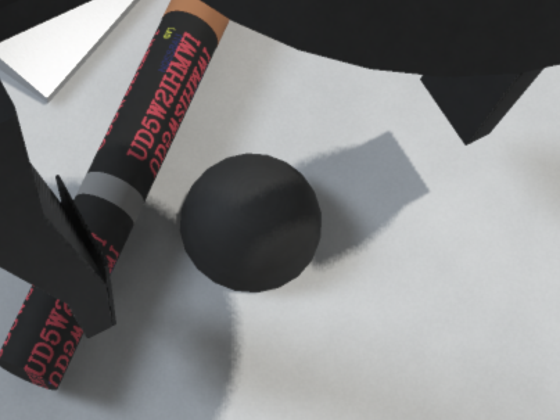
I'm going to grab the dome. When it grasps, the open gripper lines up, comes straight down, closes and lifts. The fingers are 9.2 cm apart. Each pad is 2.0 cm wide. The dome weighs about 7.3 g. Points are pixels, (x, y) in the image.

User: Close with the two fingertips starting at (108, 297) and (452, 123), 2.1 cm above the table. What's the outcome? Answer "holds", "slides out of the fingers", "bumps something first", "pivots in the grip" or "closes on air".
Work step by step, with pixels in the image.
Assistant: Way in: clear.
Between the pads: nothing. They close 0.3 cm short of it.
Answer: closes on air
